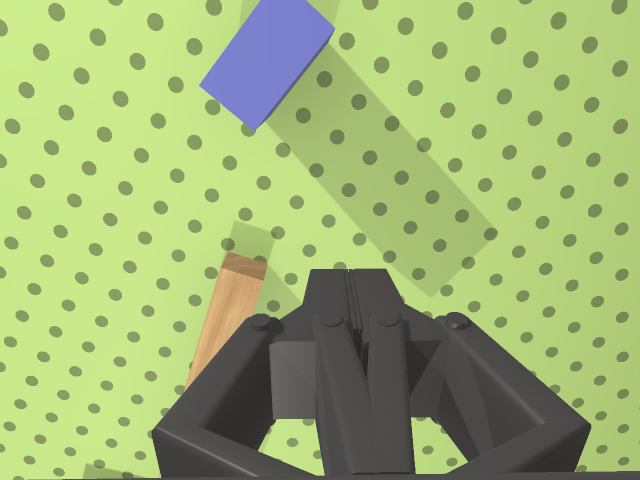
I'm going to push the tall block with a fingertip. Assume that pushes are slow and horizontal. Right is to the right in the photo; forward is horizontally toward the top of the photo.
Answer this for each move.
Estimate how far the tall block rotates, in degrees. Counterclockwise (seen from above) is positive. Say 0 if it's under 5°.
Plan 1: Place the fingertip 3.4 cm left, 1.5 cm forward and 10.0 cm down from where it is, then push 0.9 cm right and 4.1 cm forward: 0
